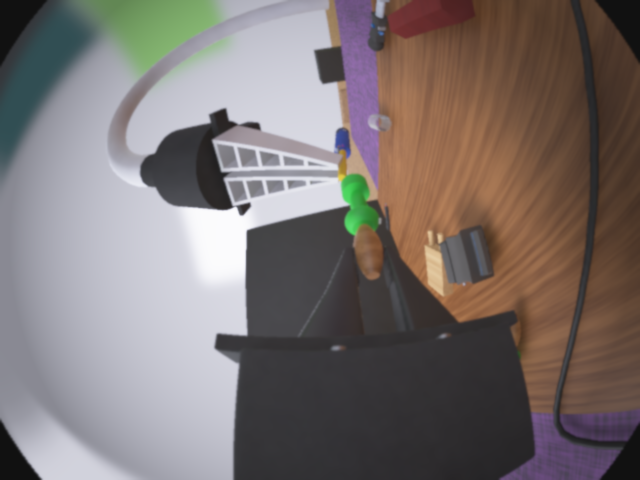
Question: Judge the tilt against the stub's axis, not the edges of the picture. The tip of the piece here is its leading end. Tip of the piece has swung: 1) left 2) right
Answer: 1
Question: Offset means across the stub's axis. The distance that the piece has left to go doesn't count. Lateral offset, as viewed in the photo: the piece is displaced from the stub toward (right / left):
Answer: Right
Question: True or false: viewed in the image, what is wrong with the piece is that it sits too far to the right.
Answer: True
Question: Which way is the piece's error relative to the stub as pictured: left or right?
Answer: Right
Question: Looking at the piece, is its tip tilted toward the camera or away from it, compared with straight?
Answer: toward
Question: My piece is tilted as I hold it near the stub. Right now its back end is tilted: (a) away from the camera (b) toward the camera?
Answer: a
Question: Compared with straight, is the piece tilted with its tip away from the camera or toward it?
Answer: It's tilted with its tip toward the camera.
